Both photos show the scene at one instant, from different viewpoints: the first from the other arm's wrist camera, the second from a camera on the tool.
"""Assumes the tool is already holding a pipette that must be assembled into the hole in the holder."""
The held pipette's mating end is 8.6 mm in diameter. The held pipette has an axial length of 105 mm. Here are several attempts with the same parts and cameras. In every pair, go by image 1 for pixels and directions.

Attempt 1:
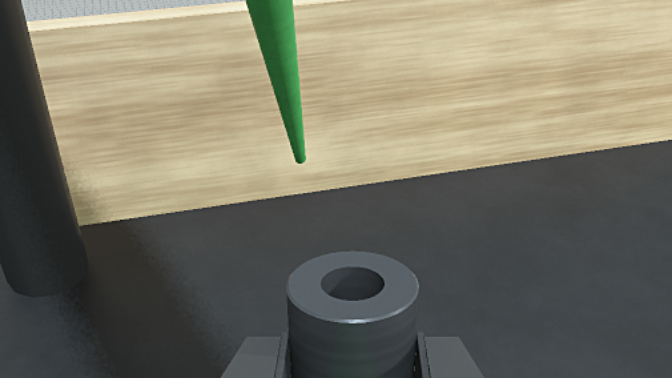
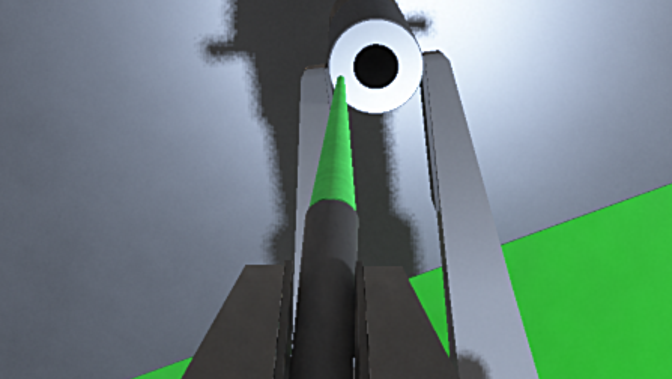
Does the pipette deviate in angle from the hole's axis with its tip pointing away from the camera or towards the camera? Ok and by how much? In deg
Away, 20°
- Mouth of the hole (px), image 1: [352, 283]

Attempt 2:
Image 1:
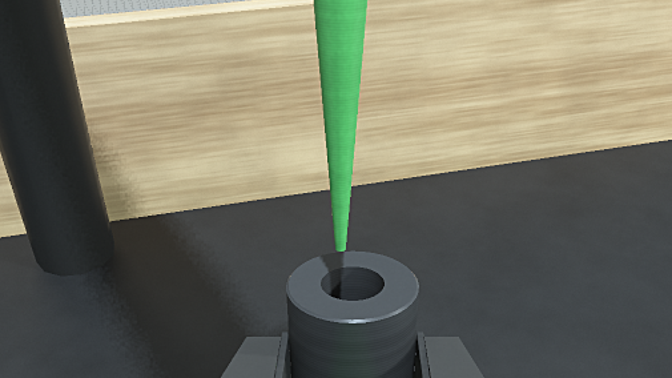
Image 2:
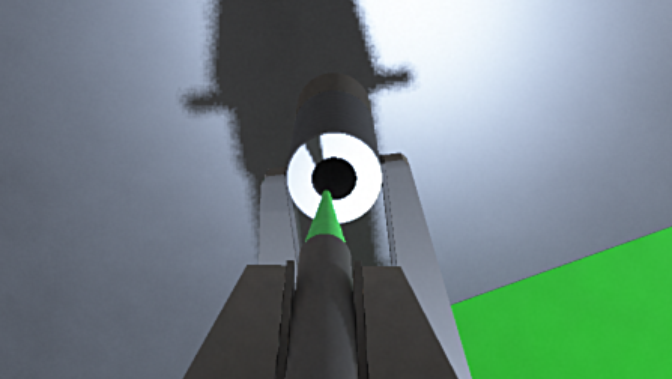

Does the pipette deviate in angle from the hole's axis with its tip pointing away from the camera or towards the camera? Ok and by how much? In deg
Towards, 4°
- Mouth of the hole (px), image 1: [352, 283]

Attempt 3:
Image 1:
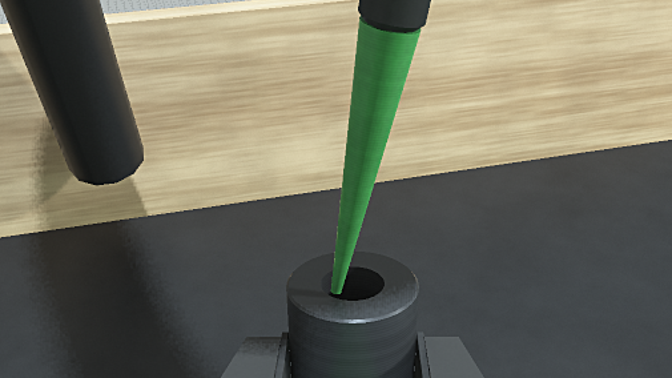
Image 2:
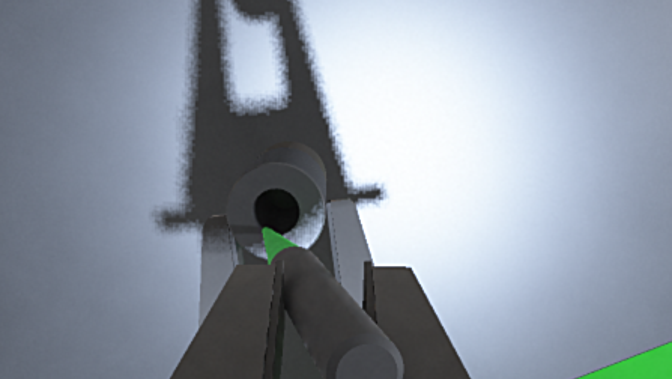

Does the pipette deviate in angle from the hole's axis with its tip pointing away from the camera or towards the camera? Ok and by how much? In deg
Away, 1°
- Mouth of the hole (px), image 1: [352, 283]

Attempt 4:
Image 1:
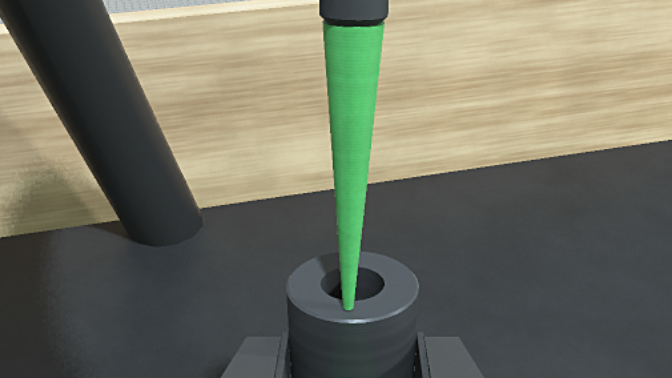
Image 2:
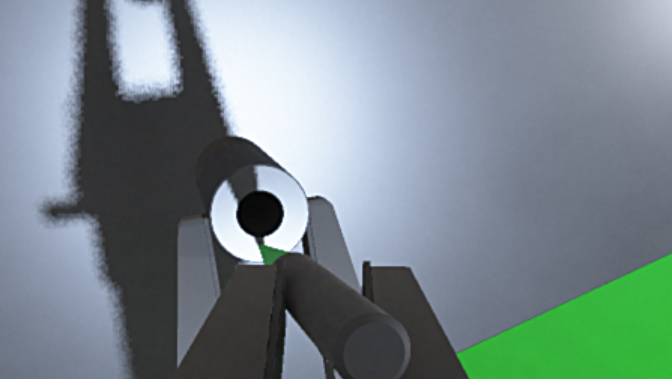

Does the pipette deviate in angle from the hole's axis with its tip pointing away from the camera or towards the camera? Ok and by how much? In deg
Towards, 5°
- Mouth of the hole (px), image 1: [352, 283]

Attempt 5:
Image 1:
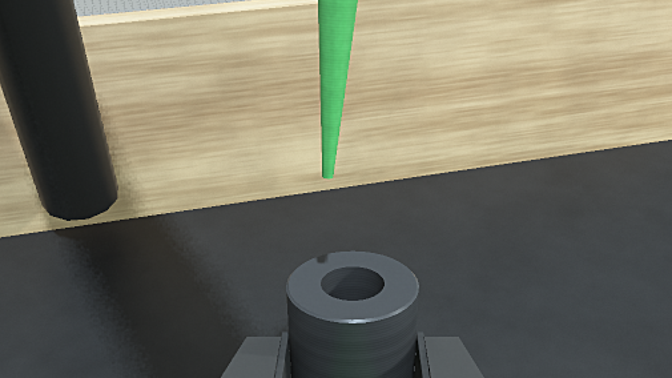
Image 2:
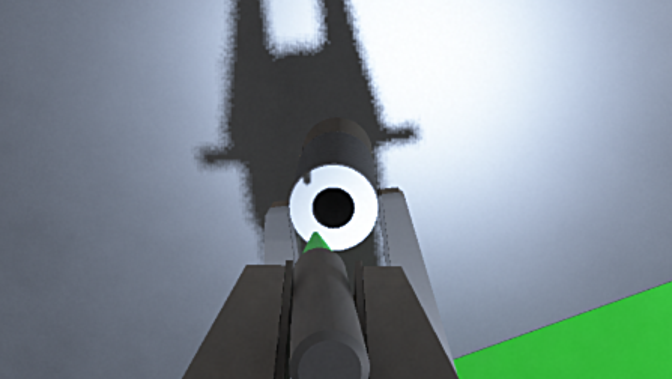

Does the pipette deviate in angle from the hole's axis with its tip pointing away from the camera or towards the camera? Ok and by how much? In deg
Towards, 7°
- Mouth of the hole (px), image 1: [352, 283]

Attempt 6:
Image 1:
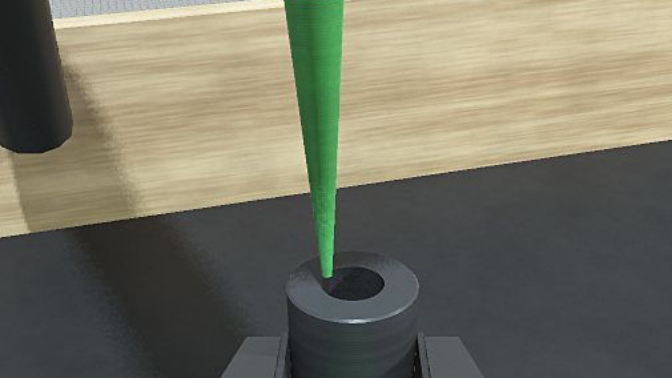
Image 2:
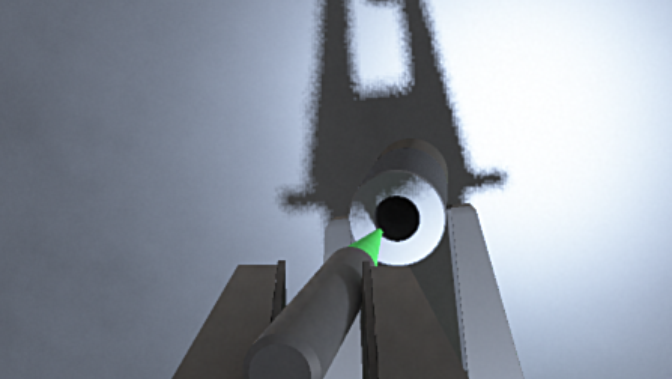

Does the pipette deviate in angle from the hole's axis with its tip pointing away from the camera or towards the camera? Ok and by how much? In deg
Towards, 3°
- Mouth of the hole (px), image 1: [352, 283]
